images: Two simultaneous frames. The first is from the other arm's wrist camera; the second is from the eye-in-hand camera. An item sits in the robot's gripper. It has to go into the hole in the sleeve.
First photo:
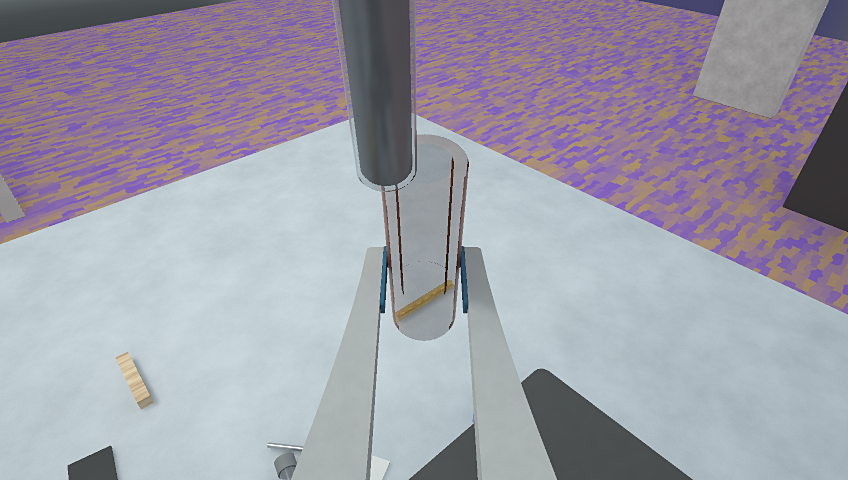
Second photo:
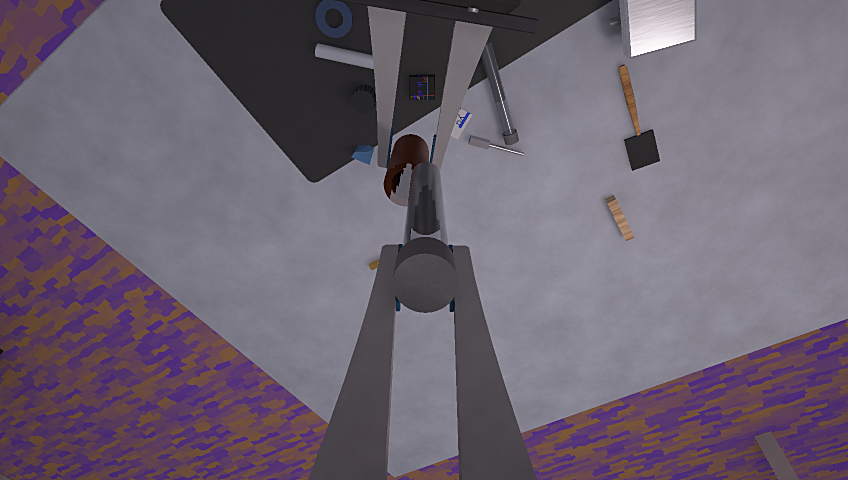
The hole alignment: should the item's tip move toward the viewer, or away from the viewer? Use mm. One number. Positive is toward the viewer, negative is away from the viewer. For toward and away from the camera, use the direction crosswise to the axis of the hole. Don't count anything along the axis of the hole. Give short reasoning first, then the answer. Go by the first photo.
The first photo: leading end at (386,172), hole at (424,162)
The second photo: leading end at (426,176), hole at (406,185)
Let g be the gap along the axis, d the offset away from the first photo's camera, and s the offset to the right in the first photo
s ≈ -8.2 mm
In the first photo it looks -2.0 mm out along the axis: 0.75 g + 0.66 d + 0.03 s = -2.0
In the second photo it looks -5.0 mm out along the axis: 0.29 g + 0.96 d + 0.04 s = -5.0
Solving: g = 2.6 mm, d = -5.7 mm
So: -5.7
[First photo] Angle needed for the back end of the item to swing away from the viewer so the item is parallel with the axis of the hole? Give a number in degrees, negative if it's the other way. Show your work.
If it were straight, the item would be seen about 48° from end-on
It's seen about 46° from end-on
Its back end leans 48 - 46 = 2° toward the viewer, so its leading end points away from the viewer
So: 2
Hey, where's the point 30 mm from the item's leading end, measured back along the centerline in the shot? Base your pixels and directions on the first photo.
(377,41)
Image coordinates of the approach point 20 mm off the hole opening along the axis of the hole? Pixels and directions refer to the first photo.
(424,84)
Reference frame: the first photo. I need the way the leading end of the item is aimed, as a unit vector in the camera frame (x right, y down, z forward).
[0.00, 0.61, 0.79]
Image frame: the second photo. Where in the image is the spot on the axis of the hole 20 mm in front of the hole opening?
(404,199)
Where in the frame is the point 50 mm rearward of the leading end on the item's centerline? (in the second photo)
(425,210)
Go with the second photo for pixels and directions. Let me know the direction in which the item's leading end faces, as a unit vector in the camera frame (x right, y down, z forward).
[0.01, -0.35, 0.94]
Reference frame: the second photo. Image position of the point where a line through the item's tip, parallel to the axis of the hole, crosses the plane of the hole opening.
(426,174)
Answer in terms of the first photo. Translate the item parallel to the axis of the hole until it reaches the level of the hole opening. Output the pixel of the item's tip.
(387,181)
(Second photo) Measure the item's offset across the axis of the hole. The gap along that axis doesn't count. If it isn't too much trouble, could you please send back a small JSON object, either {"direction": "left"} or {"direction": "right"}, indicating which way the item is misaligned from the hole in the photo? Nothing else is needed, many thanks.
{"direction": "right"}
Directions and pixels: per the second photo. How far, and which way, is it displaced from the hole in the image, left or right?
8.3 mm right
